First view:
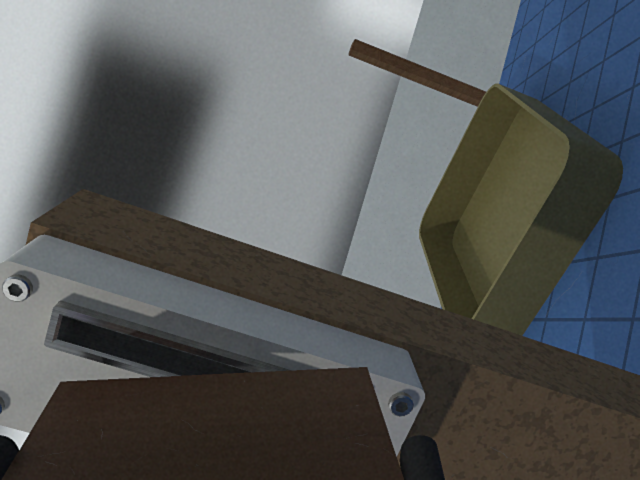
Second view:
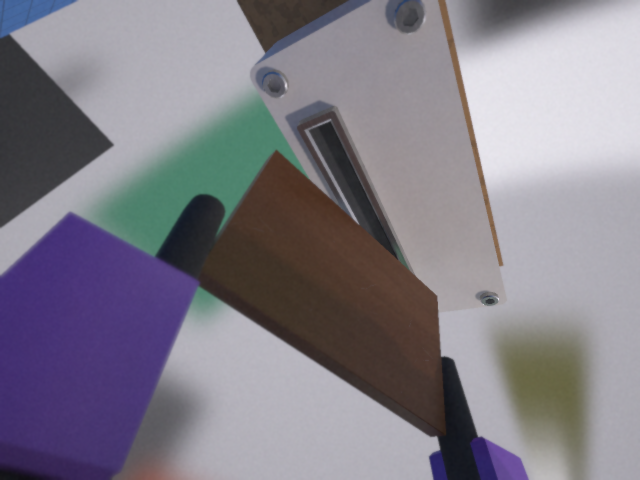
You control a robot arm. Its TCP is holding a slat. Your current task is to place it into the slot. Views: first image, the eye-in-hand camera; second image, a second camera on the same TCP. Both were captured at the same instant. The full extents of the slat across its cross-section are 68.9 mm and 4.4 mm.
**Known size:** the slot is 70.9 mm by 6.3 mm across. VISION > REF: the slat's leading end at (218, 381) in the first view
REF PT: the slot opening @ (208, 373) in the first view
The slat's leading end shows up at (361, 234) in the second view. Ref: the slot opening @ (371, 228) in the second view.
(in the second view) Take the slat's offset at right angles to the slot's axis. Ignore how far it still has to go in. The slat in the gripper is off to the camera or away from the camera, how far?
To the camera, 1 mm.
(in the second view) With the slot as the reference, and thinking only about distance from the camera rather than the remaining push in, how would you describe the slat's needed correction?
Further from the camera
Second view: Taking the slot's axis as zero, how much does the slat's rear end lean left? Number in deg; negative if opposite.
1
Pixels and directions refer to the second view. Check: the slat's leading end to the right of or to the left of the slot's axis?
Left
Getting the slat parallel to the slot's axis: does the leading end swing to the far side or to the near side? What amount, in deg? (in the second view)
Near side, 3 deg
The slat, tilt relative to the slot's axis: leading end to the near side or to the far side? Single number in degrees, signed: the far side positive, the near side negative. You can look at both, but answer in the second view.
3
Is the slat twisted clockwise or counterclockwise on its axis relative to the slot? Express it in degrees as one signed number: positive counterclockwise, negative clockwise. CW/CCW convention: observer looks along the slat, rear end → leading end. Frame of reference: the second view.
20
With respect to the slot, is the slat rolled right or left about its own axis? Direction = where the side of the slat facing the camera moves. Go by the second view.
Left
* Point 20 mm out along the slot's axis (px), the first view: (194, 425)
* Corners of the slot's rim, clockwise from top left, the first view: (61, 317), (351, 403), (342, 424), (55, 340)
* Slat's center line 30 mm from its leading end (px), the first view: (205, 474)
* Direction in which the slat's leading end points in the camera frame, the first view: [-0.09, -0.33, 0.94]
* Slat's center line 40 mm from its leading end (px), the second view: (339, 356)
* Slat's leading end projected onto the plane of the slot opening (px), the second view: (363, 223)
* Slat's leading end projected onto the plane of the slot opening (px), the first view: (220, 370)
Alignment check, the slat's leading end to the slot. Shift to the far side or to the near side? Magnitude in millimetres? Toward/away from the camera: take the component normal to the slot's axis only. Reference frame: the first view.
Far side, 1 mm
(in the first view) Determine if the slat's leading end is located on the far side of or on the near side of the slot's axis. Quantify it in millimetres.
Near side, 1 mm
